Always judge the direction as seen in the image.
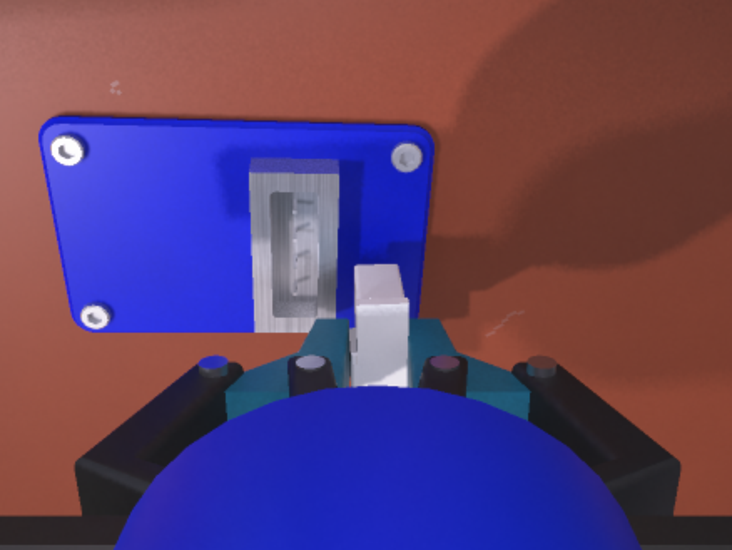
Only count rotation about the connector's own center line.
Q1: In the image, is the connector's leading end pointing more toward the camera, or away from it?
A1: away
